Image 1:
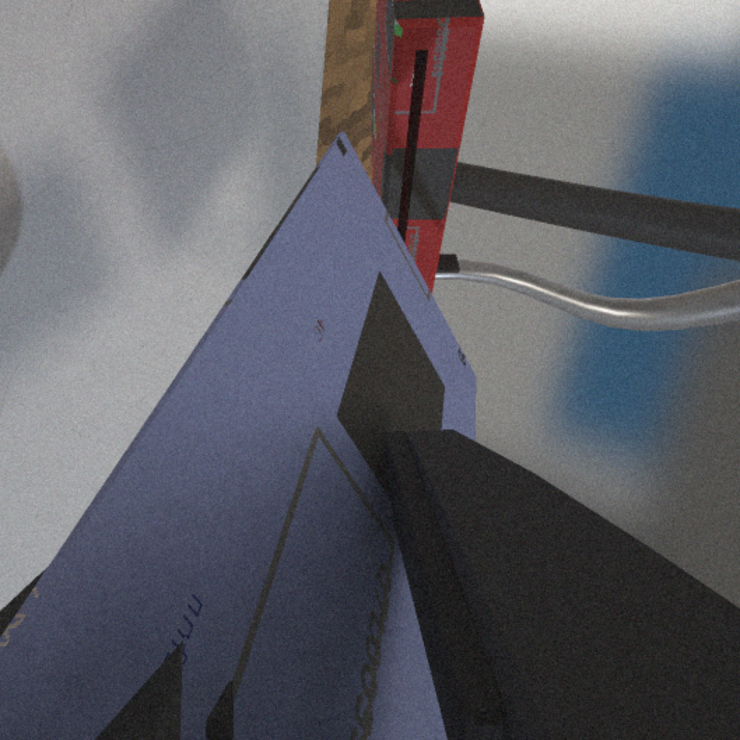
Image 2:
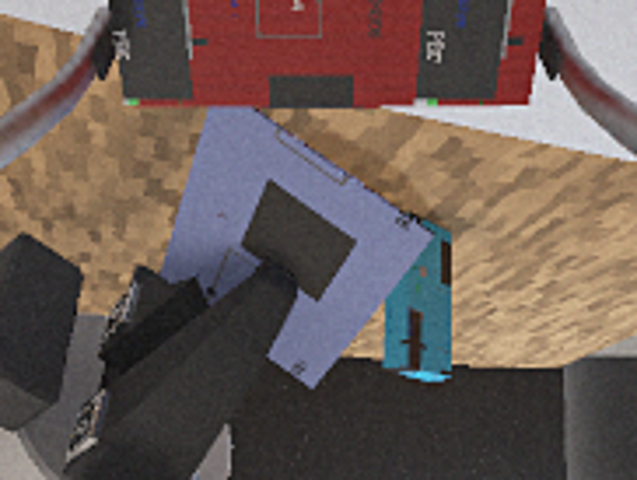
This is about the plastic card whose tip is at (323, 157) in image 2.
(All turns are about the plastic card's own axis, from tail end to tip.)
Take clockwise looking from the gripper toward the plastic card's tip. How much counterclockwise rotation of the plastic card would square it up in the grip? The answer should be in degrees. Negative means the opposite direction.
-26
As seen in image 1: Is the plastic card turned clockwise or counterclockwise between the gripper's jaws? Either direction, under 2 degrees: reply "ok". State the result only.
counterclockwise
